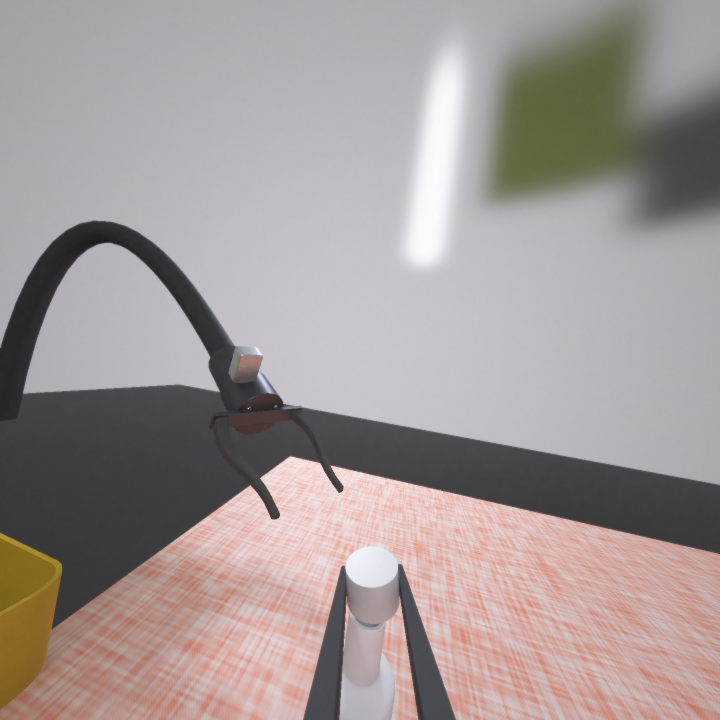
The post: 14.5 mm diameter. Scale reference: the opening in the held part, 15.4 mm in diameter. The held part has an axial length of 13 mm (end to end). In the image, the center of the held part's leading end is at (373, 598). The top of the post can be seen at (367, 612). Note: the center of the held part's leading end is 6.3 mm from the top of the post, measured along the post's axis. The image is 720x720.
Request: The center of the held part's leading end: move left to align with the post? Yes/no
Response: yes
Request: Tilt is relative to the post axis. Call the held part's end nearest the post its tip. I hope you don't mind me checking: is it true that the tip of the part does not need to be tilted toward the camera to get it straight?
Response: No
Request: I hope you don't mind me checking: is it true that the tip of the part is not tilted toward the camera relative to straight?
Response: Yes
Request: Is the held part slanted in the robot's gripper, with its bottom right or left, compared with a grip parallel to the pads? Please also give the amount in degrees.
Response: 0.0°
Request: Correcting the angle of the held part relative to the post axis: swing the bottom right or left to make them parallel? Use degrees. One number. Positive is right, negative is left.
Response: -10.5
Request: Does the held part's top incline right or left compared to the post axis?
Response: left
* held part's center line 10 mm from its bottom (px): (372, 572)
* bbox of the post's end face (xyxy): [349, 595, 386, 631]
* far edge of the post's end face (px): (370, 596)
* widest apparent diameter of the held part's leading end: 53 px
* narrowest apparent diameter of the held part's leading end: 48 px
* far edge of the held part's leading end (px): (375, 577)
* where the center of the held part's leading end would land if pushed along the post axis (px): (370, 615)
